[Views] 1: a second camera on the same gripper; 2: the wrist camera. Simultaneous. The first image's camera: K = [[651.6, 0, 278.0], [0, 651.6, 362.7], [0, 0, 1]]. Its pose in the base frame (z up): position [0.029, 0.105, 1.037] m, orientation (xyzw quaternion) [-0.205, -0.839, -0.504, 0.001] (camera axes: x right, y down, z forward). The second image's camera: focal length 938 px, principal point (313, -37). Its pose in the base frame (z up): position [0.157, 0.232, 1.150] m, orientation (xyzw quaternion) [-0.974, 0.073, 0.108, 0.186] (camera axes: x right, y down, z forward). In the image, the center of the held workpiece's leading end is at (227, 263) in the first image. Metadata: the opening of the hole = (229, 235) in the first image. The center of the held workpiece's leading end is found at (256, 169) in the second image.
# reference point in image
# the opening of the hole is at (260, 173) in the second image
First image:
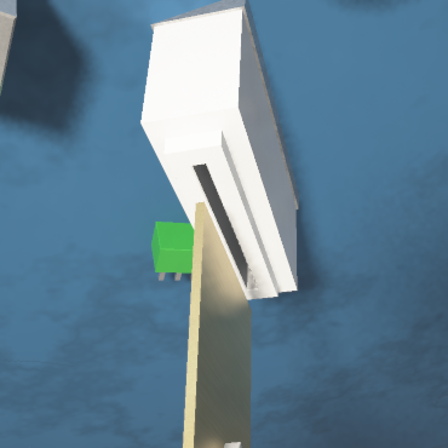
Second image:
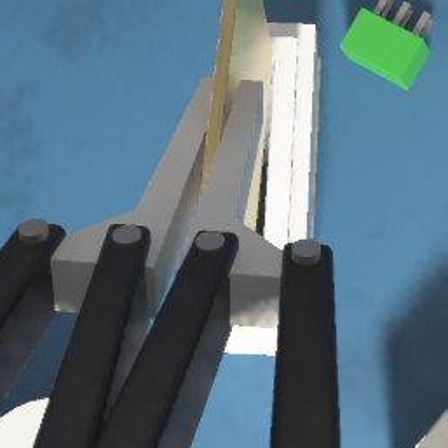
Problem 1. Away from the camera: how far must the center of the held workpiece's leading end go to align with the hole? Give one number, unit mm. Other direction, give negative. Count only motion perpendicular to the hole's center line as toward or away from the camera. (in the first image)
0.5

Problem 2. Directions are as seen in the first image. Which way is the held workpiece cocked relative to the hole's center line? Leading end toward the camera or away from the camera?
Toward

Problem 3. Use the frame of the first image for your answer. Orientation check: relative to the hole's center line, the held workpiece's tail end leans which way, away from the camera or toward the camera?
Away

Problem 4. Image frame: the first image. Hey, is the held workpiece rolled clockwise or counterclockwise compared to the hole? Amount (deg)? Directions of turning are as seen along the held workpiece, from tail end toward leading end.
2° clockwise

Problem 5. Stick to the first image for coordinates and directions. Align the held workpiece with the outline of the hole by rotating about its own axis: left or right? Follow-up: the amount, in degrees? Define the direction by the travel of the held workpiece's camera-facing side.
2° left

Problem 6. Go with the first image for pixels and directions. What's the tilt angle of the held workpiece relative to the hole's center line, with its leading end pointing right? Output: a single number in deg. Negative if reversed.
-1
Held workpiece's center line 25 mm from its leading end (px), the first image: (225, 325)
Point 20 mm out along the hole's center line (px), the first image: (226, 280)
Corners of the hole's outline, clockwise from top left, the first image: (192, 166), (205, 164), (257, 289), (247, 290)
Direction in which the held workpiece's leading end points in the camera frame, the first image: [-0.01, -0.91, 0.41]
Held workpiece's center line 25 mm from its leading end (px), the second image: (249, 150)
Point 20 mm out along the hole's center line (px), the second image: (254, 164)
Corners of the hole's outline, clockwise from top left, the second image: (259, 58), (274, 58), (260, 300), (244, 299)
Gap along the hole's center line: 12.7 mm
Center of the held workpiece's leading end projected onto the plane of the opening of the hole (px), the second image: (259, 175)
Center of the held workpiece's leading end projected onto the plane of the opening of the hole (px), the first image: (228, 234)
